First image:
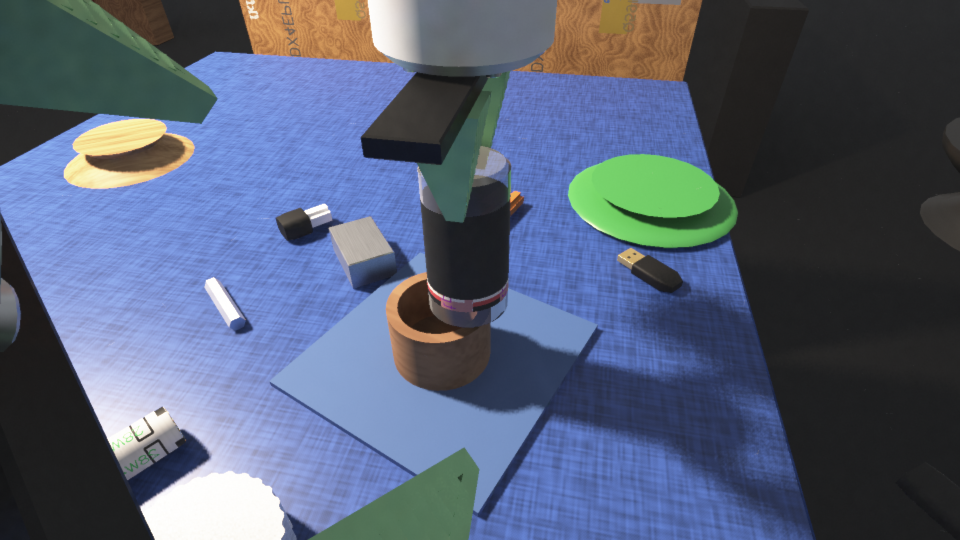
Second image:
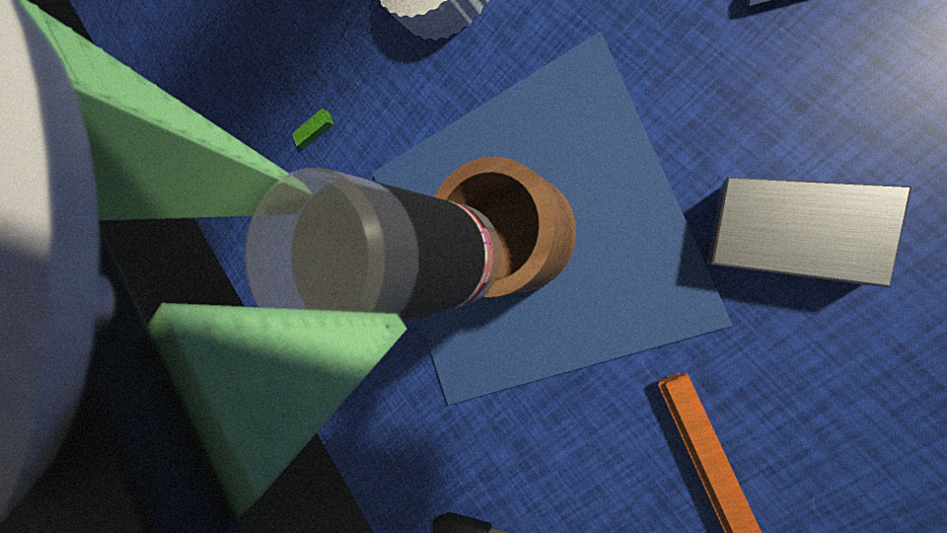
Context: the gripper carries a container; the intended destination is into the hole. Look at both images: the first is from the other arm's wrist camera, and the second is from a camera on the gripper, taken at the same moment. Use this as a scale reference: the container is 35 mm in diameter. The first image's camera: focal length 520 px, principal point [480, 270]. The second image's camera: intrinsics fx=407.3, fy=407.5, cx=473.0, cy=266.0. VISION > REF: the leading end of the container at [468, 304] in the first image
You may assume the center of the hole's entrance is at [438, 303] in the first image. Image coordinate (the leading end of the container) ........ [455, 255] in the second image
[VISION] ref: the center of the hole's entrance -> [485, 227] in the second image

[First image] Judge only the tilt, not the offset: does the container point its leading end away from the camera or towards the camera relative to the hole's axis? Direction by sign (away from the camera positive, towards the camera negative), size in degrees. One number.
-4
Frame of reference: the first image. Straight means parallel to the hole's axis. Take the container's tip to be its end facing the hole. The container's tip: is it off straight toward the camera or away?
Toward, by 4°.
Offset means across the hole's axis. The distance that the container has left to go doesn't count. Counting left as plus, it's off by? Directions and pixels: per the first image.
-13.7 mm
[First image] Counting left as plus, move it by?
13.7 mm
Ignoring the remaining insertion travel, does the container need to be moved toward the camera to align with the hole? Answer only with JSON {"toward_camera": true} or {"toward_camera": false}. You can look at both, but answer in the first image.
{"toward_camera": false}
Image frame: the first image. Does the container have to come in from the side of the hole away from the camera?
No
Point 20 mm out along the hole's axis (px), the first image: [435, 270]
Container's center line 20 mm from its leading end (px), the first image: [467, 268]
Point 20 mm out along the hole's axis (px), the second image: [458, 221]
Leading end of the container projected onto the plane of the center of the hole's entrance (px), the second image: [458, 255]
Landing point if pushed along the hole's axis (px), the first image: [468, 308]
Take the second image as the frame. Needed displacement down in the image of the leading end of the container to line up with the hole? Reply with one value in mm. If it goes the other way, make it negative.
-11.0
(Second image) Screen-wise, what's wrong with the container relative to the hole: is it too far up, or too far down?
It's too far down on the screen.
